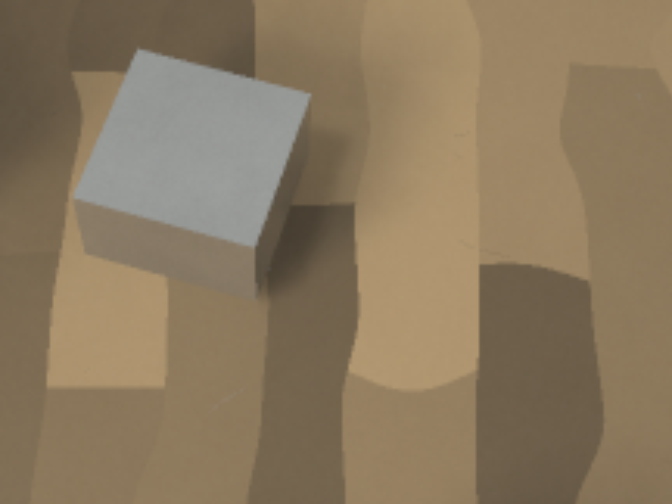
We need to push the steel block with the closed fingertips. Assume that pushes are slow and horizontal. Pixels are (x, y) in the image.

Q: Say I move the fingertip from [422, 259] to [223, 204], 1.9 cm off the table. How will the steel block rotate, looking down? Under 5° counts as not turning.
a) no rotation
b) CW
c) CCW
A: b
